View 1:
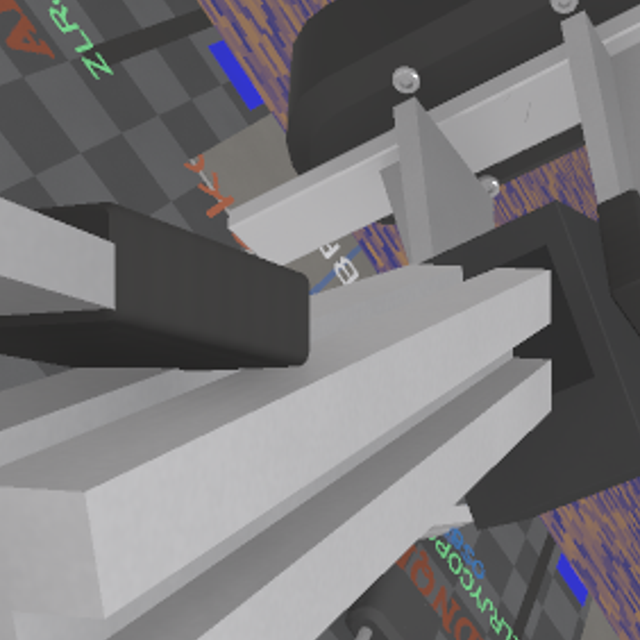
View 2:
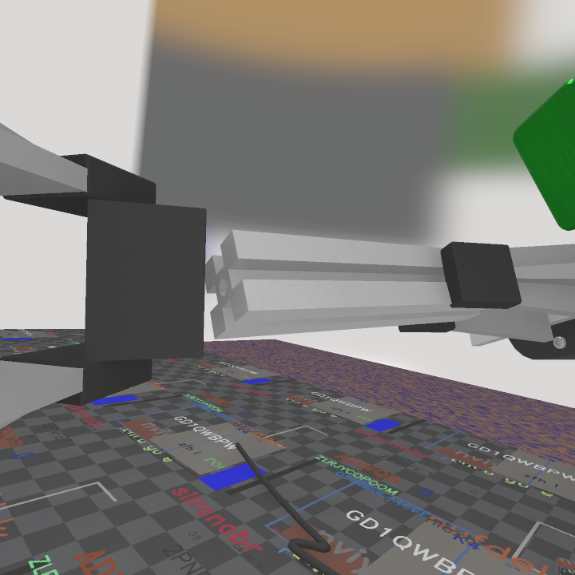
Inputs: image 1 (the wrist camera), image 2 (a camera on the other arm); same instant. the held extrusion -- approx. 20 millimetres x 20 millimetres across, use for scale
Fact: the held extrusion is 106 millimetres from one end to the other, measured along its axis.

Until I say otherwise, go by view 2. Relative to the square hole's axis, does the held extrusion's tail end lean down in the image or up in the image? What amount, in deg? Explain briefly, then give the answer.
Tip at (223, 286)
50 mm back along its center line: (372, 287)
If it were straight, that would be at (401, 290)
The difference has a component of 2.8 px up in the image
At about 3.4 px/mm, that's 2.8 / 3.4 = 0.8 mm
Its tail end leans asin(0.8 / 50) = 1° that way, so its tip points down in the image
=> up, 1°
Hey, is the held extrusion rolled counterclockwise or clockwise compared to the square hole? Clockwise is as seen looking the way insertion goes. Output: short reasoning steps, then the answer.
Across its tip, its midline runs from (216, 250) to (230, 326)
Matched to the square hole, that would run from (223, 245) to (222, 328)
So it's rolled about 25° clockwise
=> clockwise
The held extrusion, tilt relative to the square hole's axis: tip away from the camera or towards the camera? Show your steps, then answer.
Tip at (223, 286)
50 mm back along its center line: (372, 287)
If it were straight, that would be at (401, 290)
The difference has a component of 24.0 px away from the camera
At about 1.86 px/mm, that's 24.0 / 1.86 = 12.9 mm
Its tail end leans asin(12.9 / 50) = 15° that way, so its tip points towards the camera
=> towards
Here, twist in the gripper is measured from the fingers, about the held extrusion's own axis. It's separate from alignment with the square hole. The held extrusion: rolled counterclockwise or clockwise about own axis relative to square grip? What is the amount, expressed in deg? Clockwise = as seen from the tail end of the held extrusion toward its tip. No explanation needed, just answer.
clockwise, 4°
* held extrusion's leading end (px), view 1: (482, 338)
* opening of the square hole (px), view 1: (509, 337)
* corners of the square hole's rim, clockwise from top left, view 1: (426, 298), (546, 244), (595, 377), (473, 427)
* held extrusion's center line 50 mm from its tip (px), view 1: (341, 420)
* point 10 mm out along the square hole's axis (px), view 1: (482, 332)
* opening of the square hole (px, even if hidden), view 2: (197, 279)
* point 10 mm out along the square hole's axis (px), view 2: (239, 280)
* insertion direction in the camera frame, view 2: [-0.95, -0.02, -0.31]
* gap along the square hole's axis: 6.1 mm
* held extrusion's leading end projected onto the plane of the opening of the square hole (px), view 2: (197, 286)
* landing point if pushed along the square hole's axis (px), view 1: (499, 341)
